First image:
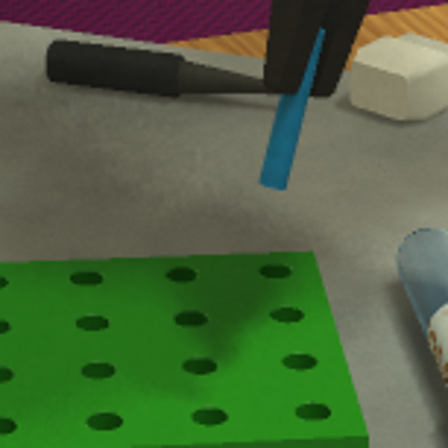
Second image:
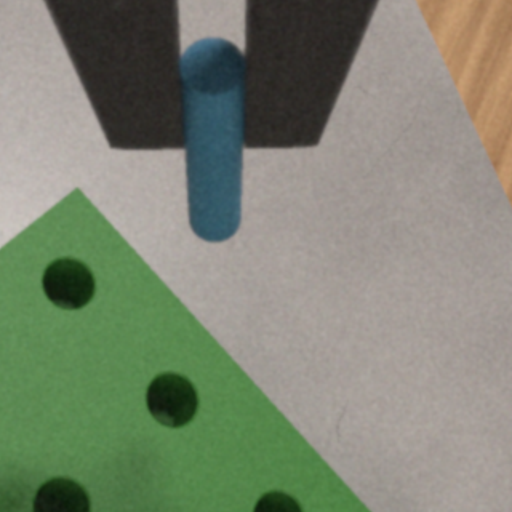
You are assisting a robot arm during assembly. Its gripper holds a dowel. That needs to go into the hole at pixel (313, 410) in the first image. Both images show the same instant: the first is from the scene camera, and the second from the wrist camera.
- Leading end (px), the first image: [272, 186]
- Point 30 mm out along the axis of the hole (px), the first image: [317, 279]
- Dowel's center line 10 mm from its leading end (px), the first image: [284, 137]
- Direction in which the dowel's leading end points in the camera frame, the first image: [-0.25, 0.95, 0.19]
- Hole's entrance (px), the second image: [69, 283]
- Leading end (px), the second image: [214, 218]
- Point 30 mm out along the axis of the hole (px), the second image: [134, 199]
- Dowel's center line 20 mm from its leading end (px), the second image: [213, 131]
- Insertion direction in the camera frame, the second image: [-0.33, 0.45, 0.83]
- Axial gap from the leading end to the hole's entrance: 48.5 mm
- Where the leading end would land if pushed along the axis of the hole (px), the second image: [88, 351]
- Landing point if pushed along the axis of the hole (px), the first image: [268, 401]

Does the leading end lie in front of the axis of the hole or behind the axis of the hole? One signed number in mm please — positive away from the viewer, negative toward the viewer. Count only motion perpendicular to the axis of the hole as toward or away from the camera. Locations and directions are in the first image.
3.3

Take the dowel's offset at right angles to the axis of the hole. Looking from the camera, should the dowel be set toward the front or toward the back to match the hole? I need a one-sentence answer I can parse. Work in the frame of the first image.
It should be set toward the front.

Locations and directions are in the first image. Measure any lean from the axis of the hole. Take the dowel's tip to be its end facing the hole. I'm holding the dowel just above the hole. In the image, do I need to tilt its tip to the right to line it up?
Yes

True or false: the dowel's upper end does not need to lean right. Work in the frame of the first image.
true

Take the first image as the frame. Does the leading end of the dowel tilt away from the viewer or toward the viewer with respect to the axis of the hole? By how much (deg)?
Toward, 17°

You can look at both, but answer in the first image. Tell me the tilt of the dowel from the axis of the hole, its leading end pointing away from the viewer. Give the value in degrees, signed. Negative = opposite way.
-17

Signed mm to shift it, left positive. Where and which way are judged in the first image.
-9.2 mm

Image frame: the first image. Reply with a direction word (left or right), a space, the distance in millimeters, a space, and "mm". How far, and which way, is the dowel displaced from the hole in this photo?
left 9.2 mm
